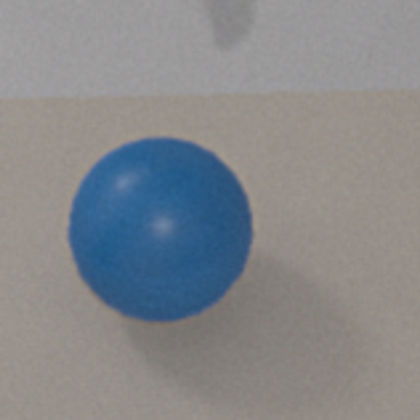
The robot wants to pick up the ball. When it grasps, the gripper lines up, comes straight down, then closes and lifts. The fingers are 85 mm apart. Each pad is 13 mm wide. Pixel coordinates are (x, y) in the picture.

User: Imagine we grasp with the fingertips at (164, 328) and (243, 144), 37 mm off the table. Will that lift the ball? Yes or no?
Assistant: Yes
